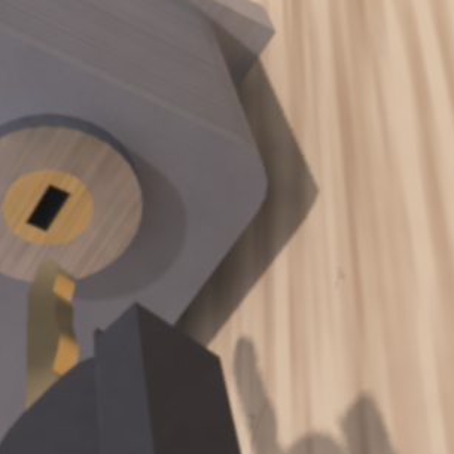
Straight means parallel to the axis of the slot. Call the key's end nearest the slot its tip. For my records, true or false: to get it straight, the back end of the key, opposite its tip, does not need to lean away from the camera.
False
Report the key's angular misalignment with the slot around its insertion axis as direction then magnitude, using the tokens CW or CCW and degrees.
CW 11
